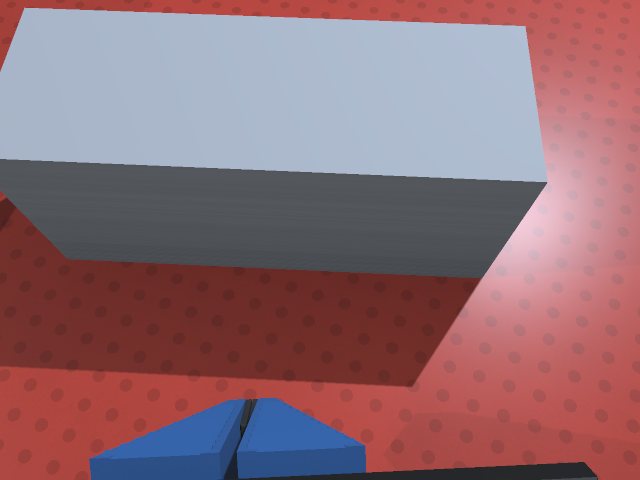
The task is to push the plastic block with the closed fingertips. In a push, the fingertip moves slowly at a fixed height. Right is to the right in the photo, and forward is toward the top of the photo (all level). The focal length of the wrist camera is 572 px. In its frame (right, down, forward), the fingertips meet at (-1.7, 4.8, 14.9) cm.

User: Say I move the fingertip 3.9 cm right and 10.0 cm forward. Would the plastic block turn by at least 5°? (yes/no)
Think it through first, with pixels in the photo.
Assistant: The push goes from (253, 423) to (385, 113).
In the photo, it goes mostly up.
The center of mass is at (272, 154).
The push's line passes right of the center of mass.
Pushing up, right of the center of mass, turns it counterclockwise.
Answer: yes

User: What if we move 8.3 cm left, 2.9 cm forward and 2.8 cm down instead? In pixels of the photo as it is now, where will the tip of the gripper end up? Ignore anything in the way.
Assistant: (14, 342)

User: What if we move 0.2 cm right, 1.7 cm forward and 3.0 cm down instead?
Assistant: (273, 381)

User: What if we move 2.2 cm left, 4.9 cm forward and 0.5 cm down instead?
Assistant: (191, 258)

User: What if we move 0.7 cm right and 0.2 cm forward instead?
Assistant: (280, 417)

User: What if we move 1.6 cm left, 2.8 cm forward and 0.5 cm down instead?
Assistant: (207, 327)
